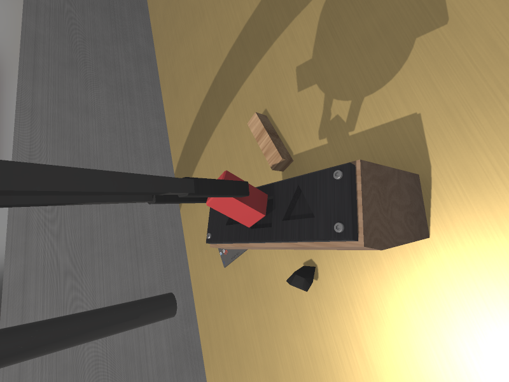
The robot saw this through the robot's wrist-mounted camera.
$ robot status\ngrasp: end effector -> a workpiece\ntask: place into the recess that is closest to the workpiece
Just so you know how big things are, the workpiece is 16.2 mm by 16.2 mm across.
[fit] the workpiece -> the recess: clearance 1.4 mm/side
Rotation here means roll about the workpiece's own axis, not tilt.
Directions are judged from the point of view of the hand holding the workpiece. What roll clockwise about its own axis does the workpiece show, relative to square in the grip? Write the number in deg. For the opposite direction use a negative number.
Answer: -14

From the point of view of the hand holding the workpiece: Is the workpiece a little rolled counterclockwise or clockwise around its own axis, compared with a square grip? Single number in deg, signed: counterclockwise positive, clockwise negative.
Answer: +14
